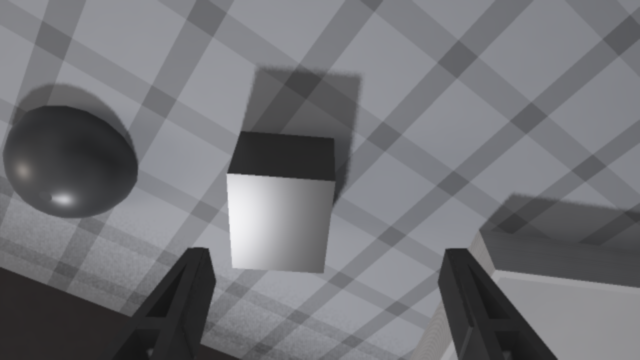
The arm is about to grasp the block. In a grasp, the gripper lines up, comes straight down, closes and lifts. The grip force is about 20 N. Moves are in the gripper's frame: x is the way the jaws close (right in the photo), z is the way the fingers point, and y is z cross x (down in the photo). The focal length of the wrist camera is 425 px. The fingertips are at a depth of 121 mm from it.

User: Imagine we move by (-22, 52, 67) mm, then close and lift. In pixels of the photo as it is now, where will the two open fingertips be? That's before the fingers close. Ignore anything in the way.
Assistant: (215, 234) and (349, 234)

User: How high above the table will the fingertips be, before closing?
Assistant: 17 mm

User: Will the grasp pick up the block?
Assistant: Yes.

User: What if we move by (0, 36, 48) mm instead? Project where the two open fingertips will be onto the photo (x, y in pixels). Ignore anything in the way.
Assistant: (250, 236) and (402, 236)

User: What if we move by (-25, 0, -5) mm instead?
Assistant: (120, 279) and (355, 280)

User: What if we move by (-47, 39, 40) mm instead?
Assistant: (136, 257) and (291, 257)
